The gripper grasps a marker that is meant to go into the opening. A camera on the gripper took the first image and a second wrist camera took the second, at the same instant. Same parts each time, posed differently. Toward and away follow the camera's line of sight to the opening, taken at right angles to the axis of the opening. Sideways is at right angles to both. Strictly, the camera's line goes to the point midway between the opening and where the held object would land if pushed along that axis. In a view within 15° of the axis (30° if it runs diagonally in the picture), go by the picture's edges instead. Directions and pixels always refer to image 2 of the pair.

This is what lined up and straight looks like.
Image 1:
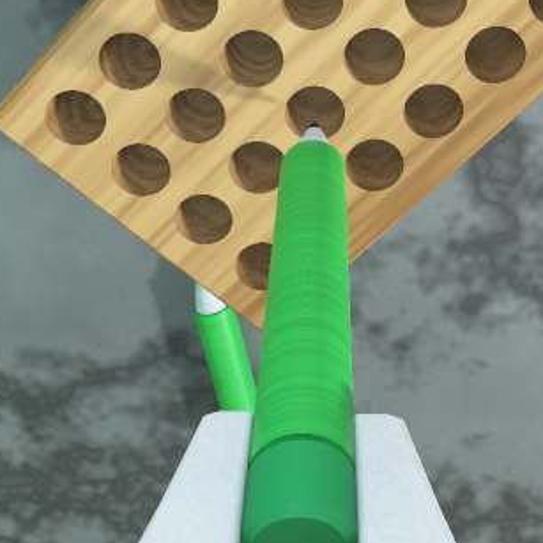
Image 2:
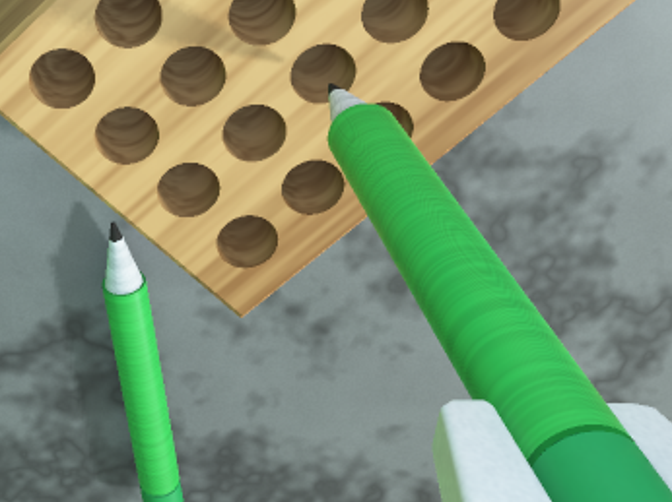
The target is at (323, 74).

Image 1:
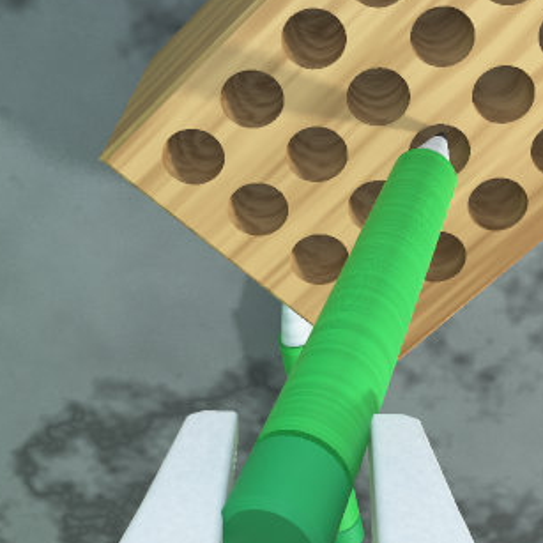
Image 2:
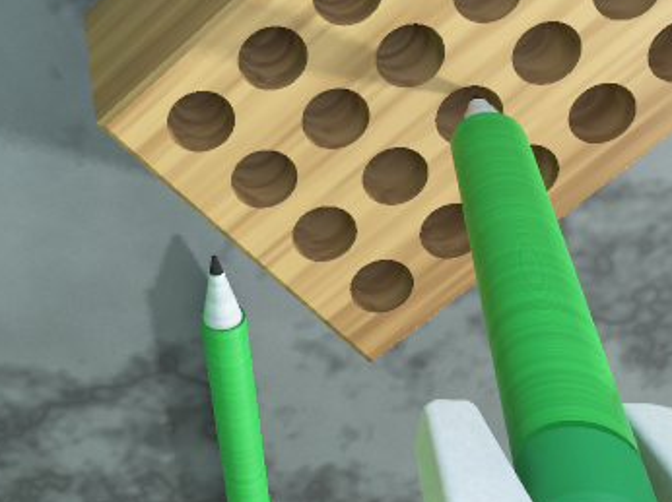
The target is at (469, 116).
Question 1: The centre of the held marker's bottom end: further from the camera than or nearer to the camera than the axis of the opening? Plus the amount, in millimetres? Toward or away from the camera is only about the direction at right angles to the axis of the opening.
nearer, 3.0 mm
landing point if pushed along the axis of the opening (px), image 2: (474, 95)

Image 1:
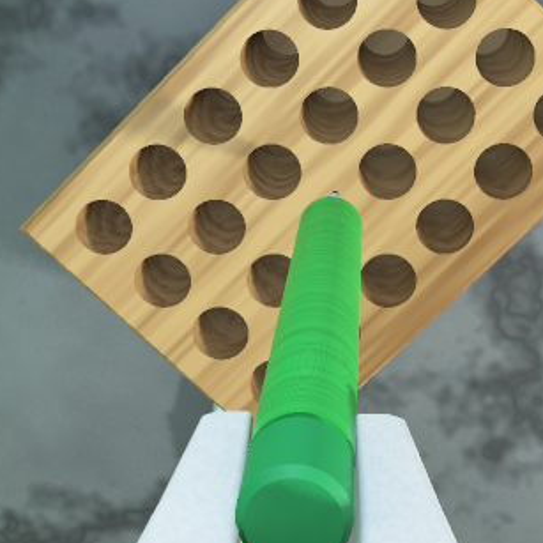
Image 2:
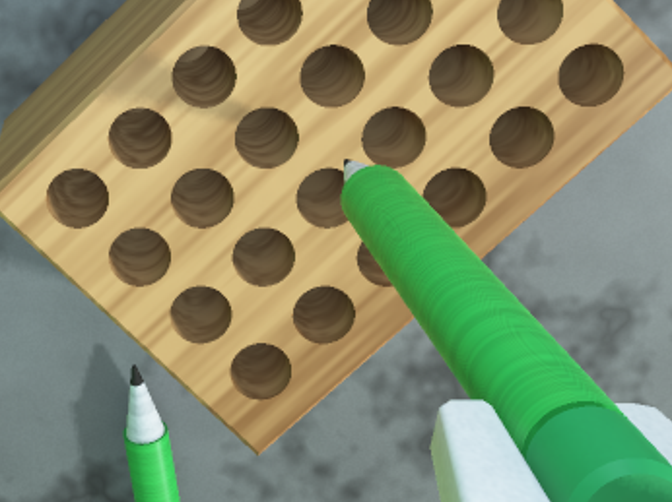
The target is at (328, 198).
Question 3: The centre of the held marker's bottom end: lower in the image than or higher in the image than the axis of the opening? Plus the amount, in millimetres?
higher, 11.0 mm
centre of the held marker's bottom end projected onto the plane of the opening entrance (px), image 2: (336, 149)

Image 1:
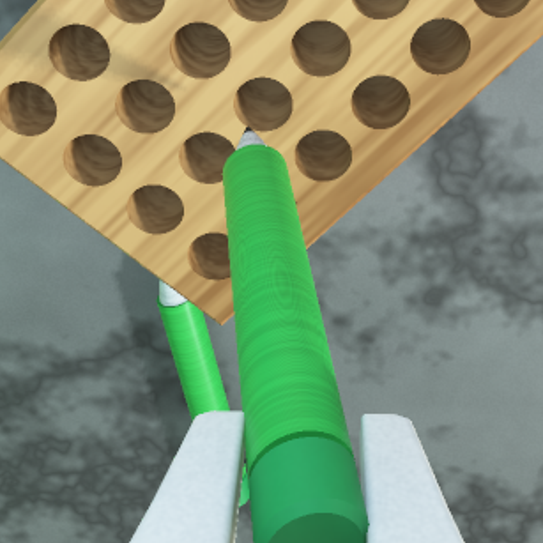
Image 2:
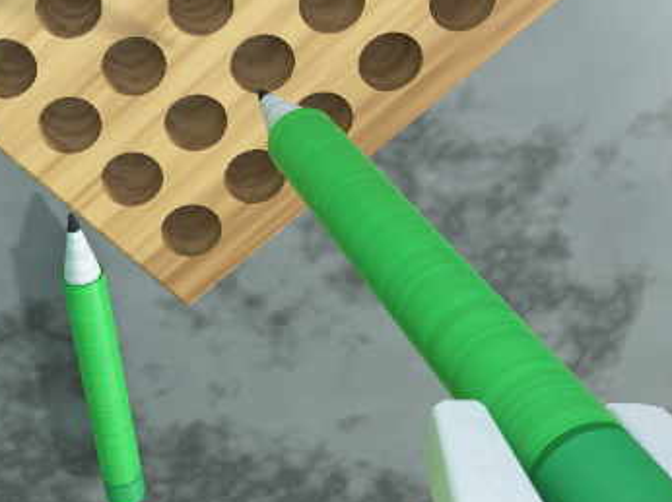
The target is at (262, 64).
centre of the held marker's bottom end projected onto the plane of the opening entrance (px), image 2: (249, 70)

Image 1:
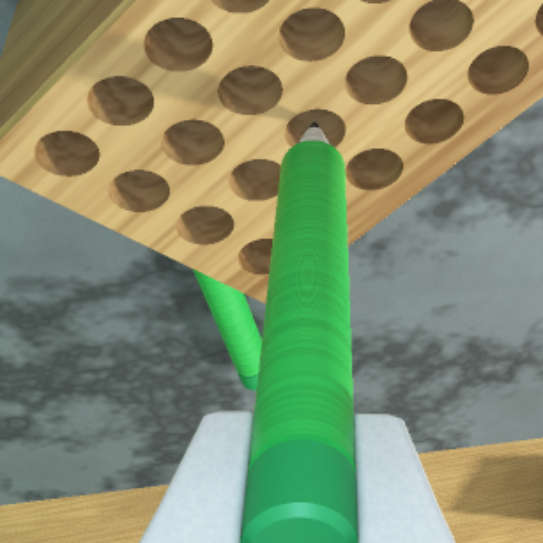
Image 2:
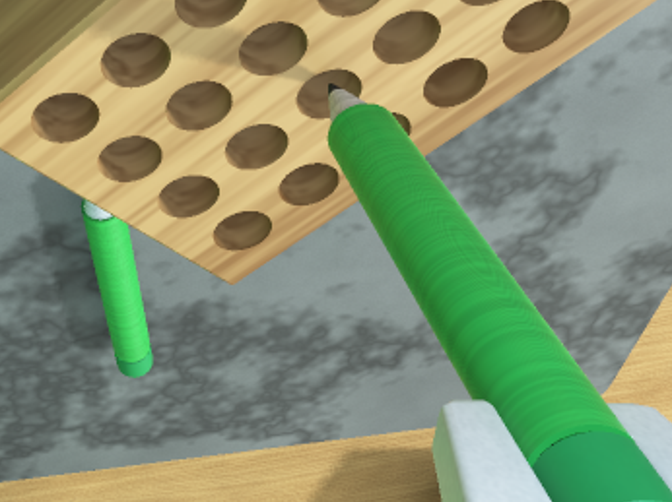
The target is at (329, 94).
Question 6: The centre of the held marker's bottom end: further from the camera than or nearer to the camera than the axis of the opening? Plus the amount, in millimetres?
nearer, 2.4 mm
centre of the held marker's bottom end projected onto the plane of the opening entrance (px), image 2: (330, 85)
